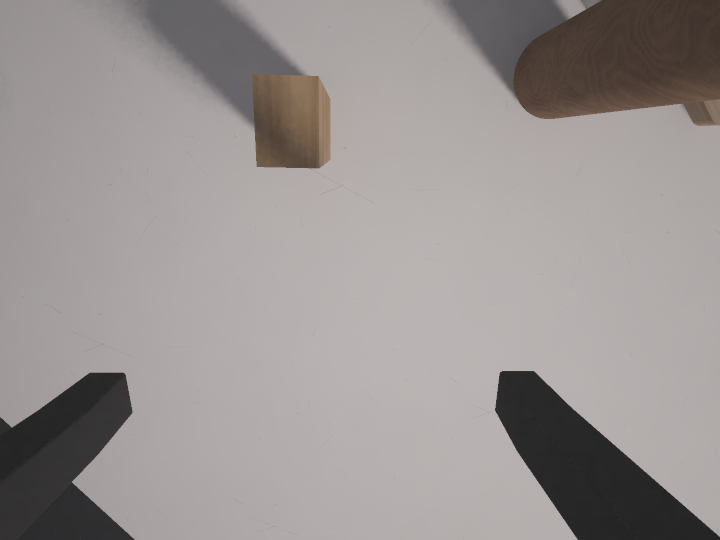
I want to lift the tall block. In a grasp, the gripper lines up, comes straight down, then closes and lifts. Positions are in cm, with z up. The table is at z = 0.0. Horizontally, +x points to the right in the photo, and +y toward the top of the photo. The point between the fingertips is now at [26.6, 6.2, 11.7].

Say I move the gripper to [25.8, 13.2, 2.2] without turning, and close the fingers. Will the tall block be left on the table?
No

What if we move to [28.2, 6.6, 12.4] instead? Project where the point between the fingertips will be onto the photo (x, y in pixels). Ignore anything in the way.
[375, 393]

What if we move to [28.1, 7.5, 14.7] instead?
[374, 425]
